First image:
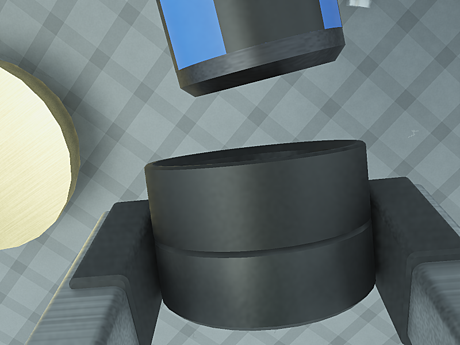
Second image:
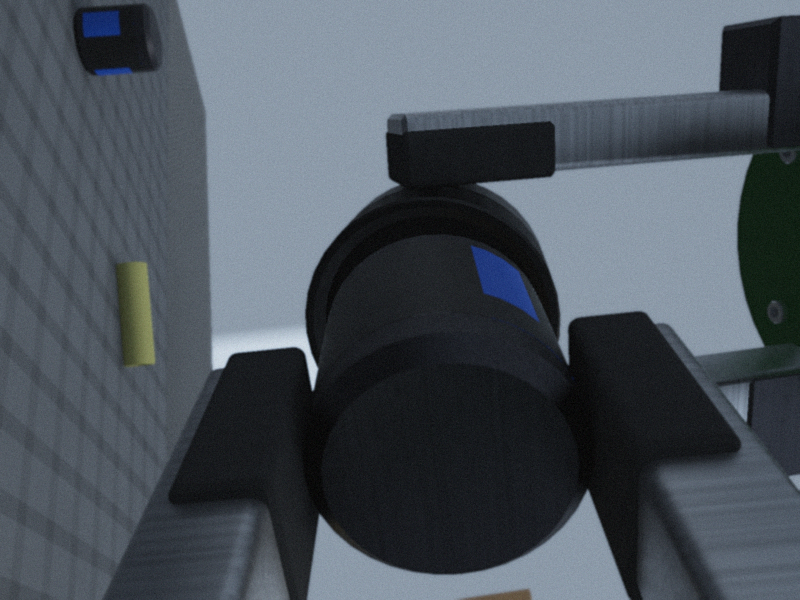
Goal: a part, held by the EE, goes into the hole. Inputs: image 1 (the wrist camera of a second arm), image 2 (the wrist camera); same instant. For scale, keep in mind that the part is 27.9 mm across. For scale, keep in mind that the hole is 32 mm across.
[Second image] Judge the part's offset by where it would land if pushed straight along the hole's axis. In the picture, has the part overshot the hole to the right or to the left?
It has overshot to the right.
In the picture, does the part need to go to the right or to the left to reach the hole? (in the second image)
It needs to go to the left.
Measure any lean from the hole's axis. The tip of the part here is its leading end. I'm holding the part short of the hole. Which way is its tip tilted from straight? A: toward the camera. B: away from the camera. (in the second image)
A
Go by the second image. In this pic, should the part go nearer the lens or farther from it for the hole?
Farther
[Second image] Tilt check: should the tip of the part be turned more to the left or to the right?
right
